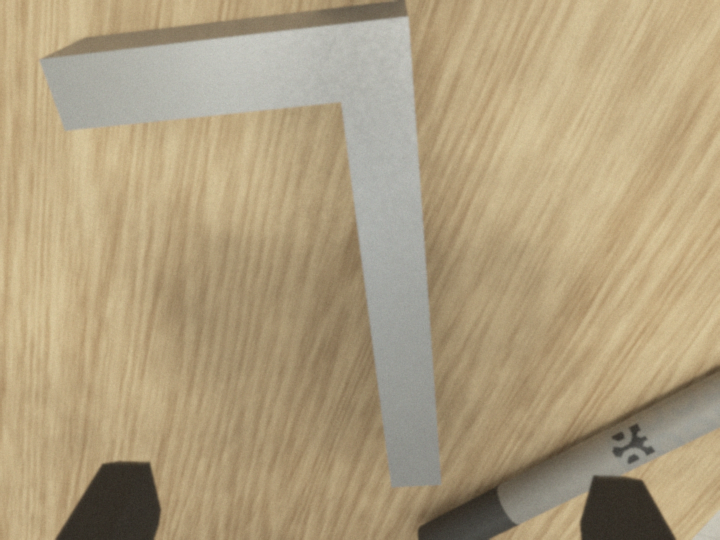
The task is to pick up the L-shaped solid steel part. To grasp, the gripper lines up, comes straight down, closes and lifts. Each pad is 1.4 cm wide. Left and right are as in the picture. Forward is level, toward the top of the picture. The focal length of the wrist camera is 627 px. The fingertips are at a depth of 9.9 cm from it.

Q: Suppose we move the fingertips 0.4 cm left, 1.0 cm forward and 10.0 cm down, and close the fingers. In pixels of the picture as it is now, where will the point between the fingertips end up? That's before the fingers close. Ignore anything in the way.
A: [363, 183]

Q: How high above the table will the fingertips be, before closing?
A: 0.8 cm

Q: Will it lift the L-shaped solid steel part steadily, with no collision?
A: Yes

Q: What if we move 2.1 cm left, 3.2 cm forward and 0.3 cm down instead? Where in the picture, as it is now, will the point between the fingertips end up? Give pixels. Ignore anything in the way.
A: [220, 312]

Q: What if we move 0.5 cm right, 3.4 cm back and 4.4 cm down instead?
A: [392, 438]

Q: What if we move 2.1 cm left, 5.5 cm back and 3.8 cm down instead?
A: [287, 512]
